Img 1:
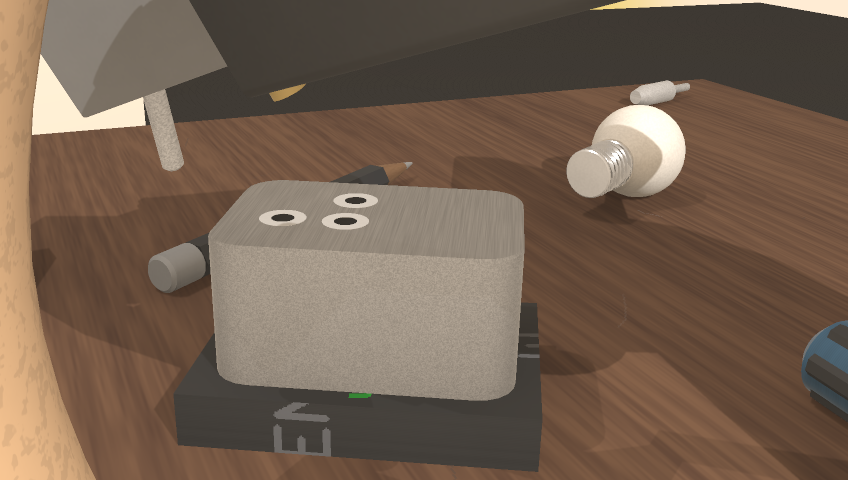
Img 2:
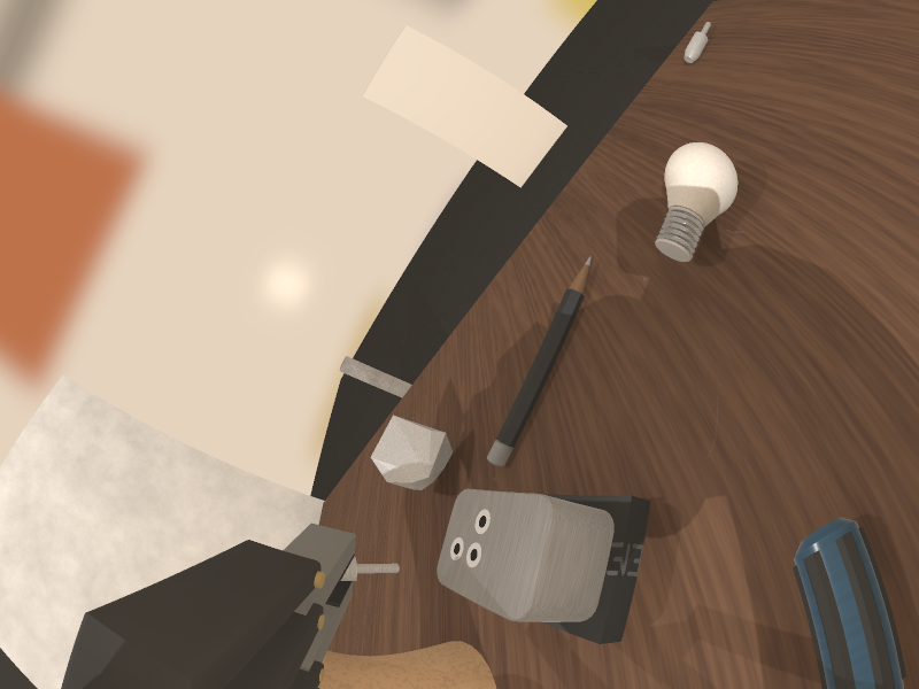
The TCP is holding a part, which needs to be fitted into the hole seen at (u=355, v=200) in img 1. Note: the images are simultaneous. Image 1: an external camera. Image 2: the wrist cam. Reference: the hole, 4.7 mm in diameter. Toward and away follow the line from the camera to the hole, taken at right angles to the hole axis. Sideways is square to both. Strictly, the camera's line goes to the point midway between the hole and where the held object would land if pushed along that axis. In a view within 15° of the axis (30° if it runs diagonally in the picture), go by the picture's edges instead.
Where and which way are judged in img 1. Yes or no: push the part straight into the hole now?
No. Swing the part's tail end 8° to the right and 14° away from the viewer, pivoting on its tip. Move the part 35.3 mm to the right and 19.5 mm away from the viewer. Then push it straight in.
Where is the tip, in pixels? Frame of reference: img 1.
[173, 167]
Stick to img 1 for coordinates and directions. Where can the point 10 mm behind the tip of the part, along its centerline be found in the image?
[161, 119]
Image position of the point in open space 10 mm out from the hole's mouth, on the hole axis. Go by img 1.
[355, 155]
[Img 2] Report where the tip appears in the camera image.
[398, 568]
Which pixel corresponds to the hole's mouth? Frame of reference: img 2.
[482, 521]
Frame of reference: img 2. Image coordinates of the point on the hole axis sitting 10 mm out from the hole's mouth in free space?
[459, 515]
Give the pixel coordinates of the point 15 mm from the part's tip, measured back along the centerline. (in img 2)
[362, 568]
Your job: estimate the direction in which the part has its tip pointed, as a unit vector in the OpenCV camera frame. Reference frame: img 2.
[0.91, 0.15, 0.39]
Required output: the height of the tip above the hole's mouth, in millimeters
14.5 mm
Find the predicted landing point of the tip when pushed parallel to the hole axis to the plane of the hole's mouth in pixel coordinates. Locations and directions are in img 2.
[429, 574]
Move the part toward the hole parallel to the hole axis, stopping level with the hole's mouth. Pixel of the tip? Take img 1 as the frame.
[179, 240]
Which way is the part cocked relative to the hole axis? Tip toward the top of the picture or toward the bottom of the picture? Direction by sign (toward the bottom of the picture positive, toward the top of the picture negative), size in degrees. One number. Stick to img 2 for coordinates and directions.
-15
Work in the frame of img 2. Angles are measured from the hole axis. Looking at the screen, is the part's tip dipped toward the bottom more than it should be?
No
